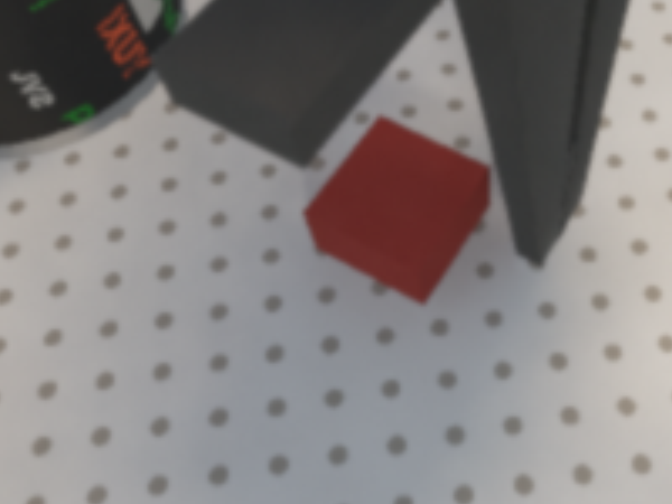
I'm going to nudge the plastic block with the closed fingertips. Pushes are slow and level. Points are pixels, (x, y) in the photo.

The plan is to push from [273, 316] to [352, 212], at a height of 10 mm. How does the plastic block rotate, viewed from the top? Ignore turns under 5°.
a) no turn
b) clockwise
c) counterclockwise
b
